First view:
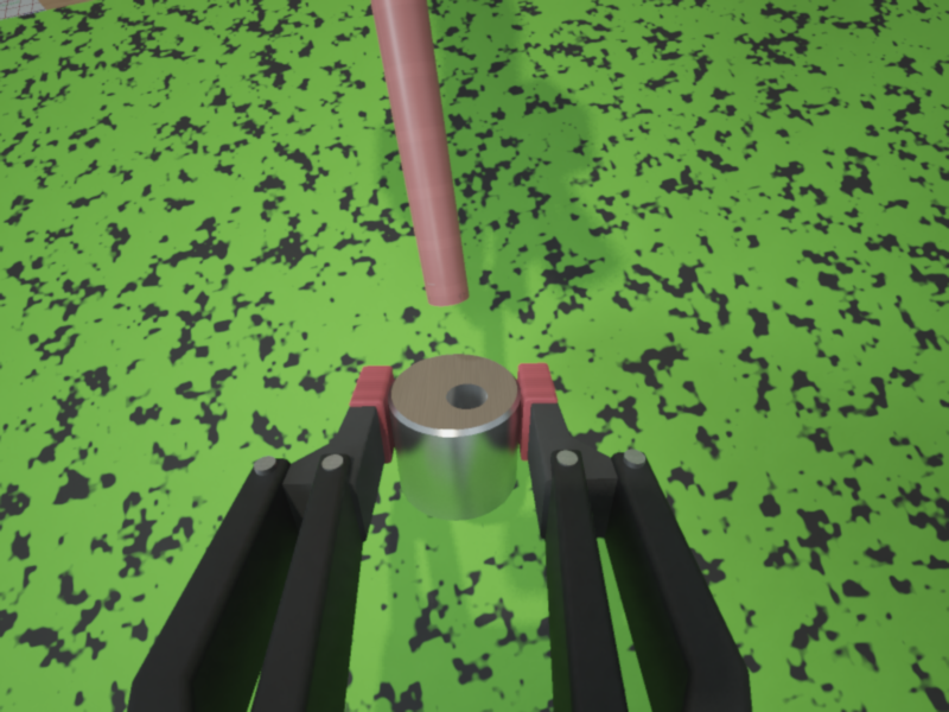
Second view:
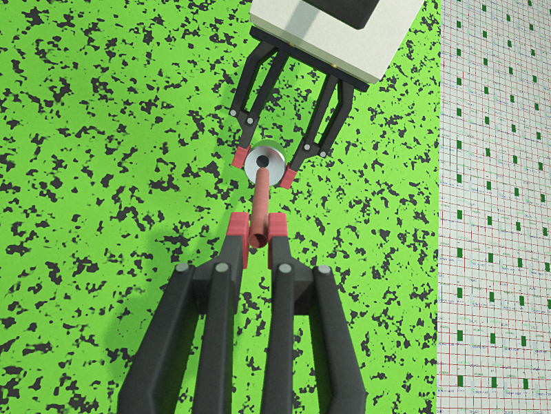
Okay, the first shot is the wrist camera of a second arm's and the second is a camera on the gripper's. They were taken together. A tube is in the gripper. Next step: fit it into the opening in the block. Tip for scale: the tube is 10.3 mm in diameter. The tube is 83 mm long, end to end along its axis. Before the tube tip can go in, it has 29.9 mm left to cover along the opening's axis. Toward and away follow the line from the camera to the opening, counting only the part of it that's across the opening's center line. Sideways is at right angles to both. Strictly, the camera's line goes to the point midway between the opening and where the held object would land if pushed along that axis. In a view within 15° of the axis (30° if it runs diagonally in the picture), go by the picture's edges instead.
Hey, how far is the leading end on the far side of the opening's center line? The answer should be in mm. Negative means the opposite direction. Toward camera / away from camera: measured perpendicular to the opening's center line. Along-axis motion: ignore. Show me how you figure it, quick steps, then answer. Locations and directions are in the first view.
The first view: leading end at (448, 298), opening at (466, 396)
The second view: leading end at (262, 173), opening at (262, 161)
Let g be the gap along the axis, d the offset away from the first view's camera, and s the offset to the right in the first view
s ≈ -3.8 mm
In the first view it looks 23.9 mm out along the axis: 0.79 g + 0.62 d + 0.01 s = 23.9
In the second view it looks 8.3 mm out along the axis: 0.26 g + 0.96 d + 0.04 s = 8.3
Solving: g = 29.7 mm, d = 0.8 mm
Answer: 0.8
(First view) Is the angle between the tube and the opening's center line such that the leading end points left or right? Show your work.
Leading end at (448, 298)
50 mm back along its center line: (408, 55)
If it were straight, that would be at (436, 51)
The difference has a component of 29.8 px left
At about 5.31 px/mm, that's 29.8 / 5.31 = 5.6 mm
Its rear end leans asin(5.6 / 50) = 6° that way, so its leading end points right
Answer: right
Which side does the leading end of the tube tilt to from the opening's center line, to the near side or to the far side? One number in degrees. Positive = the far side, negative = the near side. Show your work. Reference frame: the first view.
If it were straight, the tube would be seen about 65° from end-on
It's seen about 71° from end-on
Its rear end leans 71 - 65 = 6° to the far side, so its leading end points to the near side
Answer: -6
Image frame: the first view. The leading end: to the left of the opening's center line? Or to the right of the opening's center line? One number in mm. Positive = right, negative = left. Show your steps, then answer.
Leading end at (448, 298), opening at (466, 396)
Gap along the axis ≈ 29.9 mm
Pushed straight in, it lands at (453, 395)
Its miss has a component of 13.4 px left
Scale that way ≈ 3.56 px/mm
Offset = 13.4 / 3.56 = 3.8 mm
Answer: -3.8
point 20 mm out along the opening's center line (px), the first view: (465, 334)
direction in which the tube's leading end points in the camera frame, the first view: [0.13, 0.88, 0.46]
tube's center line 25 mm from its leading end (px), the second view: (261, 188)
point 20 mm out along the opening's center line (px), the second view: (260, 167)
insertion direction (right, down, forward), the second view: [0.06, -0.40, 0.91]
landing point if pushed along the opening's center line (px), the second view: (266, 163)
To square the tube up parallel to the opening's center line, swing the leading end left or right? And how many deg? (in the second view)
6° right
